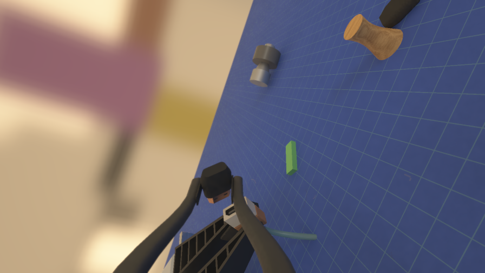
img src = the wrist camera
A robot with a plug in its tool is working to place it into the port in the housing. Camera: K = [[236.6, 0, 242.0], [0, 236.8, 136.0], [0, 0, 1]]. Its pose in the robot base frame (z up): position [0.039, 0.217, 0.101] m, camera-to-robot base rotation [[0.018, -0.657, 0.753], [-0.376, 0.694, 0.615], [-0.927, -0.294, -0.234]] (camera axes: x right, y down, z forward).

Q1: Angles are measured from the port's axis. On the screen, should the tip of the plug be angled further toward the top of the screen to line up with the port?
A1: Yes
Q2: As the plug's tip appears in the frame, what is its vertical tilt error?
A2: Tip tilted down
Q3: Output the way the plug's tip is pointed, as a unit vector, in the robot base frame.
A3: [0.09, 0.91, -0.40]
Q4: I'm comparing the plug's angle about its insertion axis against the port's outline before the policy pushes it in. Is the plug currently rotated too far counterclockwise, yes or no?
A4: Yes.
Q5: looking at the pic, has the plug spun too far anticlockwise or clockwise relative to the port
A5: anticlockwise
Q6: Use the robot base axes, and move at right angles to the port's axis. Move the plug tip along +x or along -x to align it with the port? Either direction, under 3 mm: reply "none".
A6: none
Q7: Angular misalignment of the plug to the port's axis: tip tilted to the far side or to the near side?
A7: Far side
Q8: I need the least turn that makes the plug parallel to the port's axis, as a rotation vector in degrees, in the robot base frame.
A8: [-33, 5, 3]
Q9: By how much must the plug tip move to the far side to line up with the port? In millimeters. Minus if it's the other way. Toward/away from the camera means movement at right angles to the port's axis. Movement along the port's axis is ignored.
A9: 0
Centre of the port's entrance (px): x=234, y=208
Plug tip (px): x=219, y=197
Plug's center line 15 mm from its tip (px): x=217, y=183
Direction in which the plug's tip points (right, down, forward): [0.03, 0.69, 0.73]
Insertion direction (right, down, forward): [0.57, 0.62, 0.53]
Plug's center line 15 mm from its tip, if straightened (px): x=203, y=184
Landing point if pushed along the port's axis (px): x=234, y=208
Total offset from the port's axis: 0 mm
